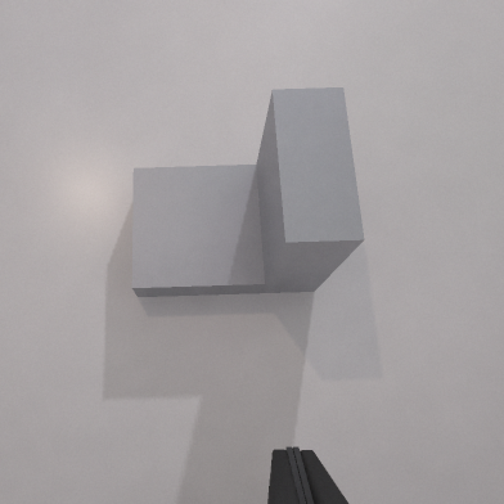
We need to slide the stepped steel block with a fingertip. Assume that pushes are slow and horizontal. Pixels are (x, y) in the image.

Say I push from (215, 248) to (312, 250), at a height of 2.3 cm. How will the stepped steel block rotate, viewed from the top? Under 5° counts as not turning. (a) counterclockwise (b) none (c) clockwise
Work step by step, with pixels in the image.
In the image, it goes mostly right.
The center of mass is at (257, 214).
The push's line passes below the center of mass.
Pushing right, below the center of mass, turns it counterclockwise.
Answer: a
